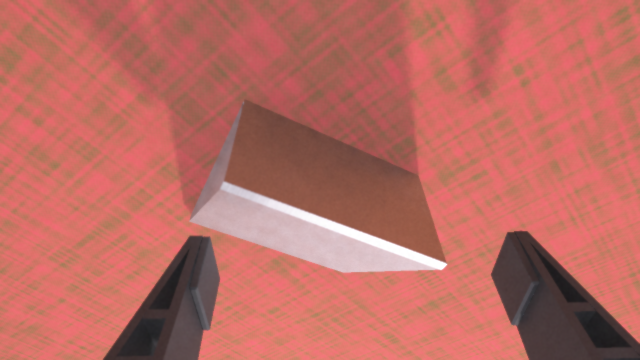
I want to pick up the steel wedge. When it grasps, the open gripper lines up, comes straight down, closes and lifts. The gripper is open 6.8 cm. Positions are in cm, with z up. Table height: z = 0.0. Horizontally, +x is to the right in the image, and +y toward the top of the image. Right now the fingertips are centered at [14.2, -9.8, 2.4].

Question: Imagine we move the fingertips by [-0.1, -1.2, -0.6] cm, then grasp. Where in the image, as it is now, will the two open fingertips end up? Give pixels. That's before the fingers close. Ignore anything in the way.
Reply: [224, 270] and [474, 266]

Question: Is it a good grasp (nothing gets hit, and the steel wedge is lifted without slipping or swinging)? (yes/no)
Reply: no
